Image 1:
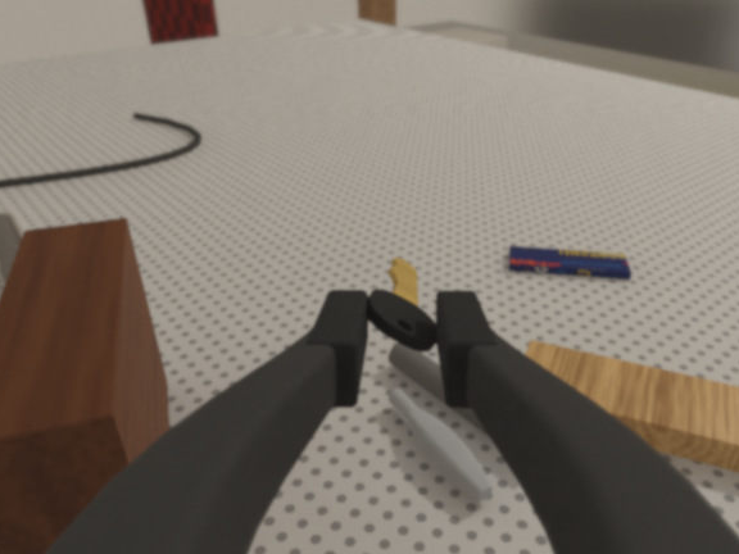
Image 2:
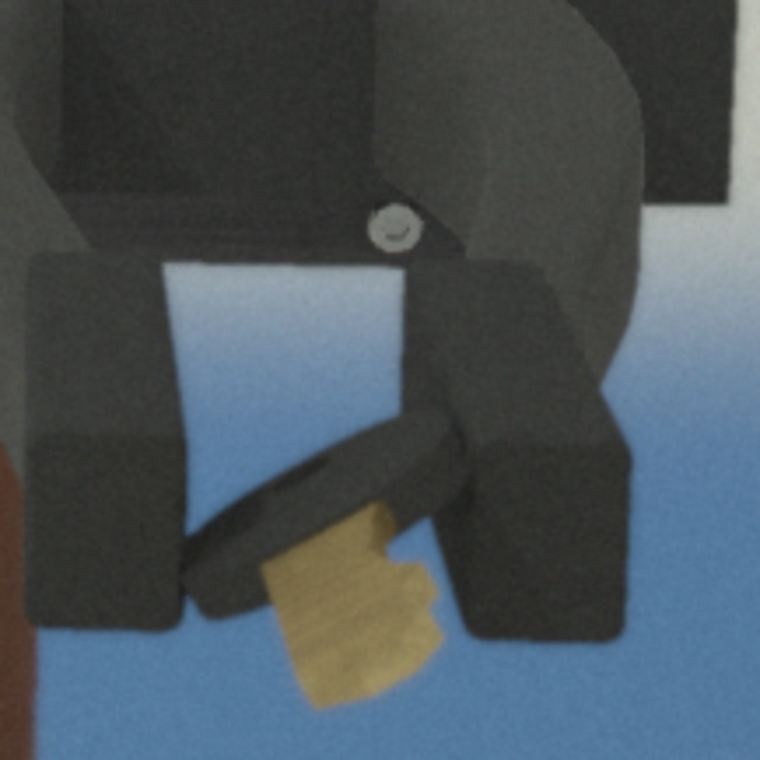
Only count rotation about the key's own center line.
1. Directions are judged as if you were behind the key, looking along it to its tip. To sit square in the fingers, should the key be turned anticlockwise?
Yes

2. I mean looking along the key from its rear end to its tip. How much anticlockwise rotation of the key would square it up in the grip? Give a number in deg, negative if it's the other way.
+31
